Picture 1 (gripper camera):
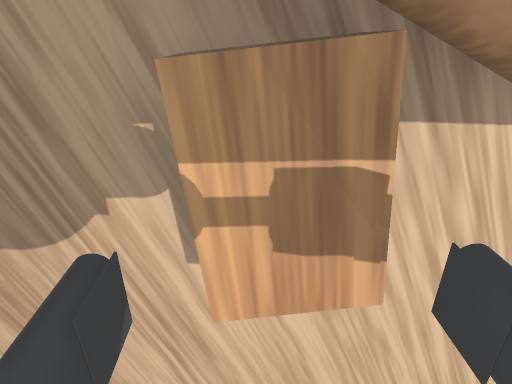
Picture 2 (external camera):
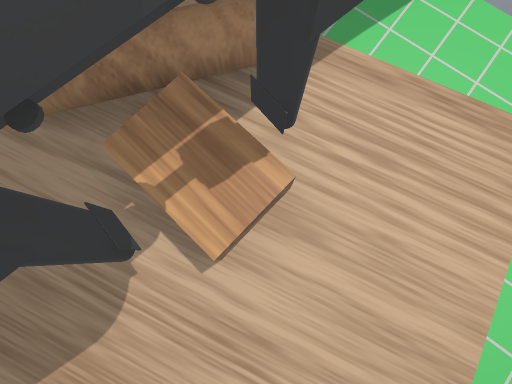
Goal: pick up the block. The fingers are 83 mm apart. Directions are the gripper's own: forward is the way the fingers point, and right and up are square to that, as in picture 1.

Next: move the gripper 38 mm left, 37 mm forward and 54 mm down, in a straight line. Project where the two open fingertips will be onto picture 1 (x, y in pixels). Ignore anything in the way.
[86, 327] and [279, 321]

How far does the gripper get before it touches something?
About 42 mm
